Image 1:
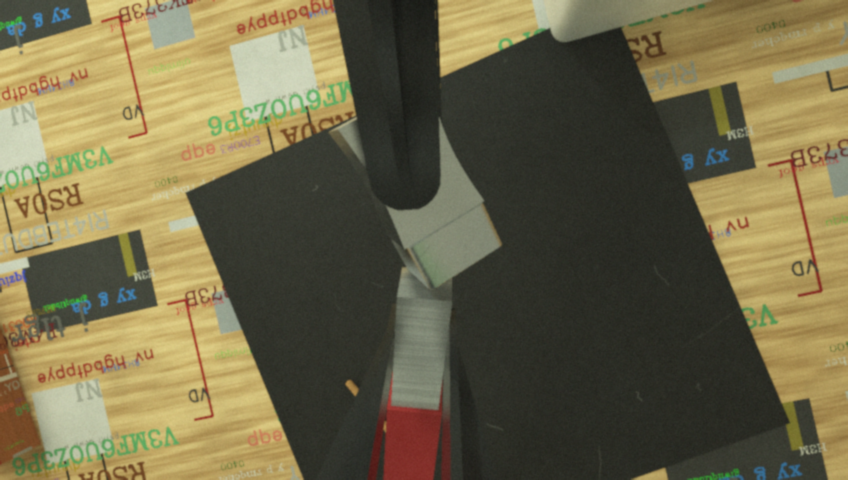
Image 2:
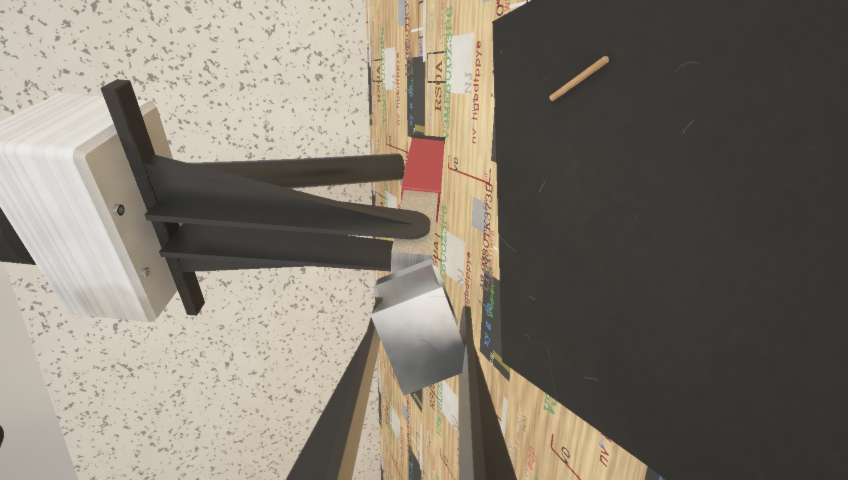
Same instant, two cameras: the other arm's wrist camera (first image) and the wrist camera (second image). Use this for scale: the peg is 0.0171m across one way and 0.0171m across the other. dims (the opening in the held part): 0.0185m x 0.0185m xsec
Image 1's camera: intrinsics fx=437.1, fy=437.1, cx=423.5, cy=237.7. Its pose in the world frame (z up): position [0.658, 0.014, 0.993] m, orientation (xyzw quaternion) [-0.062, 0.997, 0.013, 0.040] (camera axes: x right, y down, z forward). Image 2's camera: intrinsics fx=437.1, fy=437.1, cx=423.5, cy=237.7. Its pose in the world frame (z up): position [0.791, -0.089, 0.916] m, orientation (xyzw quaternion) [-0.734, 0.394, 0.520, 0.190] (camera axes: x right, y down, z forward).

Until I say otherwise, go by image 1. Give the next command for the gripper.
Tilt the held part's rear end 31° to the right and 5° nearer to the camera, pivoting on its leading end. Roll it 25° clockwise, as seen from its rear end. Shift the held part 7.5 mm to the left and 3.0 mm nearer to the camera. Then guide it straight on.

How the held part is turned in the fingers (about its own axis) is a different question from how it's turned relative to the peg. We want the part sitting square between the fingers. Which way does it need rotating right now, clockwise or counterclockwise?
It needs rotating clockwise, by 26°.
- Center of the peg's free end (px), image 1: [425, 283]
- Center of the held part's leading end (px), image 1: [452, 257]
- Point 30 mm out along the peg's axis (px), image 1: [433, 198]
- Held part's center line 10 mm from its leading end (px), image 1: [438, 231]
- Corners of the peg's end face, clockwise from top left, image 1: [402, 267], [451, 271], [452, 301], [396, 296]
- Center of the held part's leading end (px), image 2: [414, 297]
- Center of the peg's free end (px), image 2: [411, 268]
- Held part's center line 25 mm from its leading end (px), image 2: [417, 315]
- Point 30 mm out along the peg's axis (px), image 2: [403, 322]
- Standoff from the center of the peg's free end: 9.0 mm
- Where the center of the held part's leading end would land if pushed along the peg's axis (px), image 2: [416, 282]
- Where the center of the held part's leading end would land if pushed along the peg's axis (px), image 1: [449, 280]
